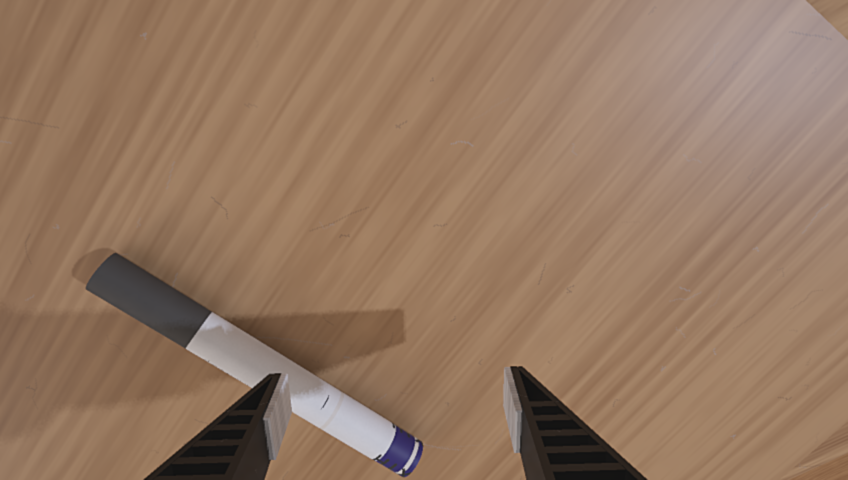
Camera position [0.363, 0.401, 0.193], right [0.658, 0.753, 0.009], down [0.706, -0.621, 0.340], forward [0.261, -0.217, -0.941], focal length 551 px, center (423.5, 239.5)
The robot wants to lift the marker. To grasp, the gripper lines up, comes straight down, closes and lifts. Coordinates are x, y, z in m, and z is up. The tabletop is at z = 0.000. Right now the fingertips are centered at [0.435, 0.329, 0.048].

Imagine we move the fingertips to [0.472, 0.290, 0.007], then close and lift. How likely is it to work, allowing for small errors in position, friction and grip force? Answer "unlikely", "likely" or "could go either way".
could go either way
